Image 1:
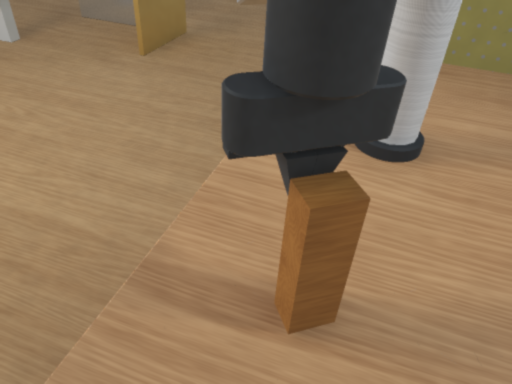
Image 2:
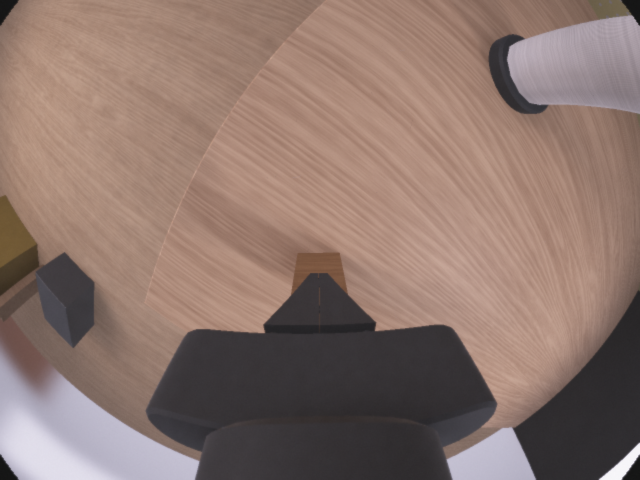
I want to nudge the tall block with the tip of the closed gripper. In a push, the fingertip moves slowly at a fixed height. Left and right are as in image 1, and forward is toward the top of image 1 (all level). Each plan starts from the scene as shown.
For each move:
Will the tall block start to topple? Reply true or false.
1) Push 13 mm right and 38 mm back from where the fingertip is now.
true
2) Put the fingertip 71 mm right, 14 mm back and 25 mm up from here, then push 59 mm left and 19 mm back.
true
